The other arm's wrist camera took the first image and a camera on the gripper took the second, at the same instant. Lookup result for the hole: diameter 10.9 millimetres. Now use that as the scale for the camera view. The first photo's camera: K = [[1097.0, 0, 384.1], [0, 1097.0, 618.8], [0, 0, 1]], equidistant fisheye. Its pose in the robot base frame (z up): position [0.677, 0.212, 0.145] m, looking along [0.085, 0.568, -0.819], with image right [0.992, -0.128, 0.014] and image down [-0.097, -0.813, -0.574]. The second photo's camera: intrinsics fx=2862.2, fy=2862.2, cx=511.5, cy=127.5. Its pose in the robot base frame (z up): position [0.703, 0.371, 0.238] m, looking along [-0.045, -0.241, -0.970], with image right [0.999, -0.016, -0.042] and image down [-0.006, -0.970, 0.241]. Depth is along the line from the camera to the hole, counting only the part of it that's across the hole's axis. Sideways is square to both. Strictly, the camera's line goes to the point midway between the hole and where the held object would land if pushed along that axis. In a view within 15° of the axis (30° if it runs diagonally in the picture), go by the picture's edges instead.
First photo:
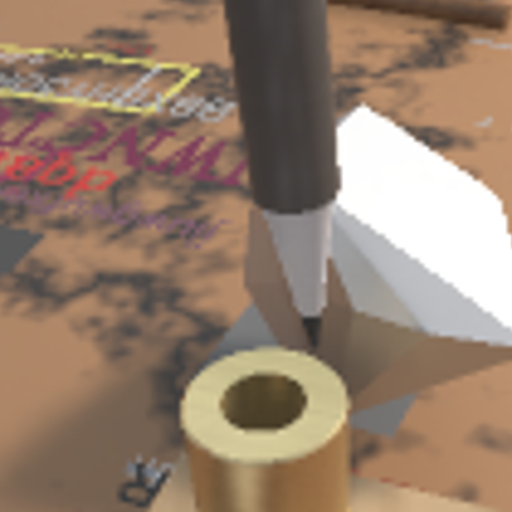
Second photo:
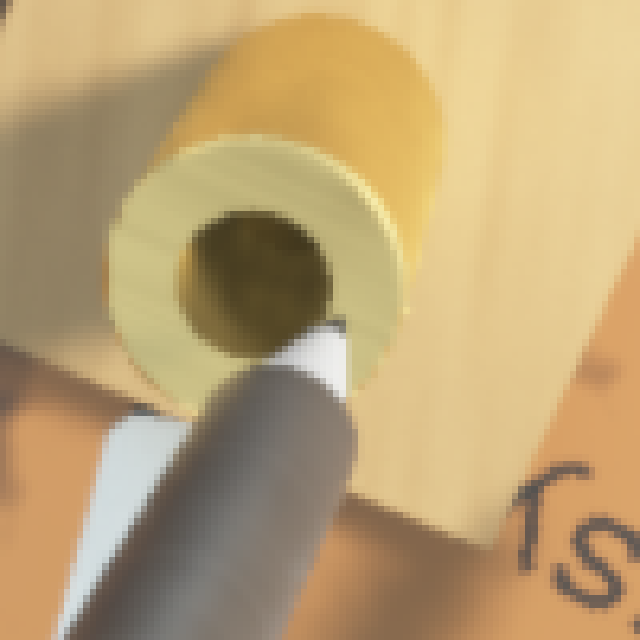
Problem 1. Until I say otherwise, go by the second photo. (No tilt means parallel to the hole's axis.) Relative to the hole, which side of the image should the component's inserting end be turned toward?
Left

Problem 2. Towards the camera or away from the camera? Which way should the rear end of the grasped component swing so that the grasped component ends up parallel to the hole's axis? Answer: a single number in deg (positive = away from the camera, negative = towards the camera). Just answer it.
-1

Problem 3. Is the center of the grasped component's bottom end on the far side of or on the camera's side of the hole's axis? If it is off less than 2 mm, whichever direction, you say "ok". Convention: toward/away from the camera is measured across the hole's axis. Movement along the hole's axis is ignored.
camera's side

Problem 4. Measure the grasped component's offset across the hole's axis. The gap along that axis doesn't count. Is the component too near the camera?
Yes
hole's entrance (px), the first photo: (263, 401)
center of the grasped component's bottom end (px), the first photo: (314, 345)
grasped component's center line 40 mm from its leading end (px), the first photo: (279, 43)
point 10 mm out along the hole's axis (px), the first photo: (257, 341)
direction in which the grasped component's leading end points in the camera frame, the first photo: [0.04, 0.56, 0.82]
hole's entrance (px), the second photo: (253, 285)
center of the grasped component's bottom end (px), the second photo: (338, 322)
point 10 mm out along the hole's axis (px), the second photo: (234, 330)
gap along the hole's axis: 0.85 cm
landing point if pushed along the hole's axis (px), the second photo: (350, 284)
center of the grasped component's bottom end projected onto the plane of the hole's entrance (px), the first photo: (316, 396)
